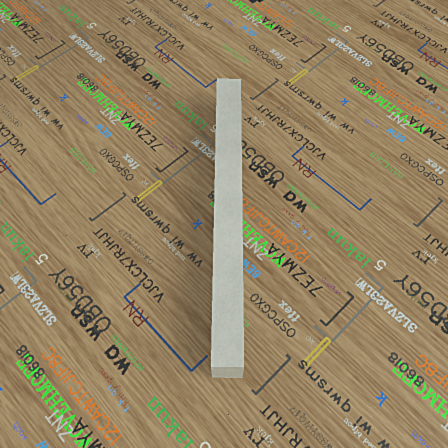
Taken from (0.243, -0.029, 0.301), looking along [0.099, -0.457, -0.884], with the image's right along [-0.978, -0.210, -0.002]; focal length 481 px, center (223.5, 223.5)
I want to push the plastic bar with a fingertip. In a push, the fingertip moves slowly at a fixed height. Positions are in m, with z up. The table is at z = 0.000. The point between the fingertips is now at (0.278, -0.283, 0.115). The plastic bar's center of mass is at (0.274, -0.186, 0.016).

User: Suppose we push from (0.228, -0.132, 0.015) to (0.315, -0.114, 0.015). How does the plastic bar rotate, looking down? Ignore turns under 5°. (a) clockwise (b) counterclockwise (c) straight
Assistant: a
